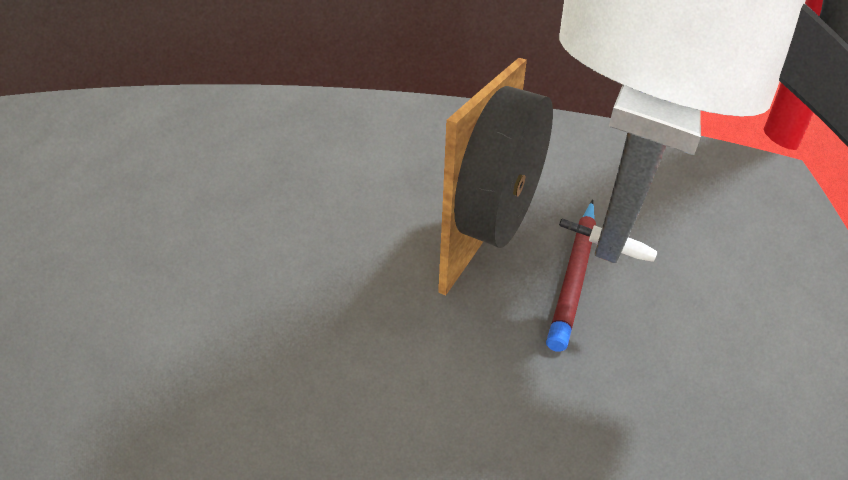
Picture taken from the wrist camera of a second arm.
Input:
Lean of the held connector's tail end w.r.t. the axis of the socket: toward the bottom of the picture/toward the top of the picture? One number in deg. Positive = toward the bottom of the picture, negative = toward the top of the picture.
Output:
-1

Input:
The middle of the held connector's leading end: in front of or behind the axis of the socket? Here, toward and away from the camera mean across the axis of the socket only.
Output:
Behind

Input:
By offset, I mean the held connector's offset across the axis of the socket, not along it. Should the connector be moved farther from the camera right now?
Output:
No

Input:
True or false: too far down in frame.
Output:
True
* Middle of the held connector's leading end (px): (560, 221)
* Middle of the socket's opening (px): (521, 185)
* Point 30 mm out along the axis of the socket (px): (588, 209)
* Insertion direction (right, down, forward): [-0.87, -0.35, 0.35]
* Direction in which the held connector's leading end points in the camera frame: [-0.88, -0.33, 0.34]
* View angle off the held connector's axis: 85 deg
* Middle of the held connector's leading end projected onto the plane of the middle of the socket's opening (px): (516, 206)
